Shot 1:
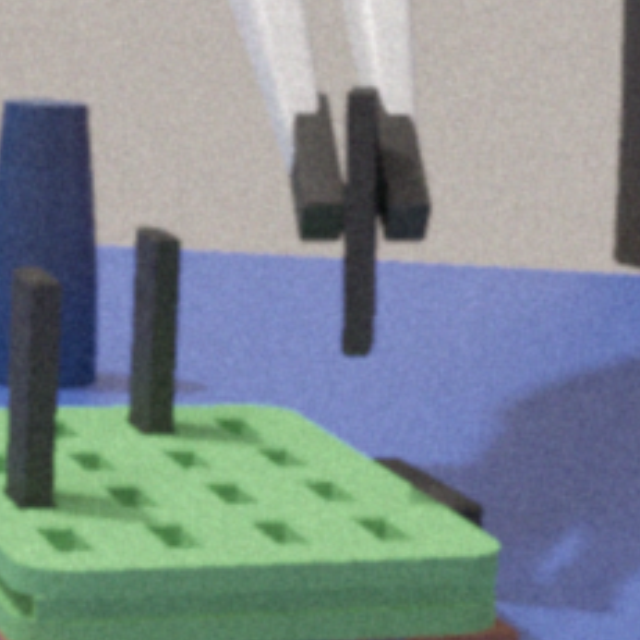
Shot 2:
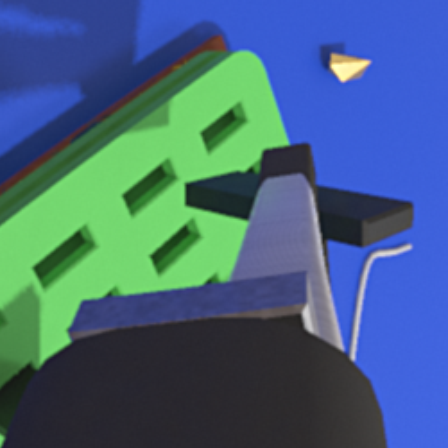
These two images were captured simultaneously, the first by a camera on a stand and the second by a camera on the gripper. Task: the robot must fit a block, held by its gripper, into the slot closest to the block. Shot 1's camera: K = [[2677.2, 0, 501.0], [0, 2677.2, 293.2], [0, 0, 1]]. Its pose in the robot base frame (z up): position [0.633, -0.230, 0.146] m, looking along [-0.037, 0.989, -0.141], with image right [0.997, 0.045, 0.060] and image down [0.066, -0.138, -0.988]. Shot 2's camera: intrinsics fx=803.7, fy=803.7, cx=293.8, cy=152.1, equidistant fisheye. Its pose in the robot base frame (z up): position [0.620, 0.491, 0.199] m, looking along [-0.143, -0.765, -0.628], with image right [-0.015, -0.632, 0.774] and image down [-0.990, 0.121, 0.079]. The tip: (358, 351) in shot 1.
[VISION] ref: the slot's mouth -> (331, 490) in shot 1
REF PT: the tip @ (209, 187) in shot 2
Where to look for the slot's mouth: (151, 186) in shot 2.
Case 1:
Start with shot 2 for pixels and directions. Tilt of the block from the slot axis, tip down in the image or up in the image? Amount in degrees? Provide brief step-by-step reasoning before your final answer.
Tip at (209, 187)
50 mm back along its center line: (364, 219)
If it were straight, that would be at (367, 210)
The difference has a component of 8.8 px down in the image
At about 4.45 px/mm, that's 8.8 / 4.45 = 2.0 mm
Its back end leans asin(2.0 / 50) = 2° that way, so its tip points up in the image
Final answer: up, 2°
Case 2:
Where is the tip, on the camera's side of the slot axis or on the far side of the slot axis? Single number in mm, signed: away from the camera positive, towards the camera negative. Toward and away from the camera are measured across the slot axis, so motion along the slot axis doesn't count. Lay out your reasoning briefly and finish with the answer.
Shot 2: tip at (209, 187), slot at (151, 186)
Shot 1: tip at (358, 351), slot at (331, 490)
Let g be the gap along the axis, d the offset away from shot 2's camera, and s the offset downward in shot 2
s ≈ -2.3 mm
In shot 2 it looks 15.1 mm out along the axis: 0.66 g + 0.75 d + 0.01 s = 15.1
In shot 1 it looks 30.3 mm out along the axis: 0.98 g - 0.2 d + 0.08 s = 30.3
Solving: g = 29.9 mm, d = -6.1 mm
Final answer: -6.1
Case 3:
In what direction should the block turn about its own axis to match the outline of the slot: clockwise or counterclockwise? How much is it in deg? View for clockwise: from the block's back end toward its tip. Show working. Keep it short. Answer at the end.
Across its tip, its midline runs from (209, 179) to (209, 195)
Matched to the slot, that would run from (207, 180) to (212, 194)
So it's rolled about 23° clockwise
Final answer: counterclockwise, 23°
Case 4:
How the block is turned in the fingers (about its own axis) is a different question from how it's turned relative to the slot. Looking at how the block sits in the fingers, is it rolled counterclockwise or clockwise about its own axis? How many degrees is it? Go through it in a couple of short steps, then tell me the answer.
Across its tip, its midline runs from (209, 179) to (209, 195)
Square in the fingers, that would run from (207, 179) to (211, 194)
So it's rolled about 14° clockwise
Final answer: clockwise, 14°
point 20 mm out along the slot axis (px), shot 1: (335, 399)
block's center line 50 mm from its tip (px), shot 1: (363, 122)
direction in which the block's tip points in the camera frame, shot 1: [-0.03, 0.99, 0.12]
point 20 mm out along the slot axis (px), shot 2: (198, 194)
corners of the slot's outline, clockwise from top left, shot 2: (122, 195), (170, 157), (178, 178), (132, 216)
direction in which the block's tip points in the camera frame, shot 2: [-0.76, -0.12, 0.64]
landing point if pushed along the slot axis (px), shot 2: (137, 176)
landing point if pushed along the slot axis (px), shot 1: (351, 486)
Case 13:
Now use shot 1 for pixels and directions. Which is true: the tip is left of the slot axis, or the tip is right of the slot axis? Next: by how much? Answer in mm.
right, 4.4 mm
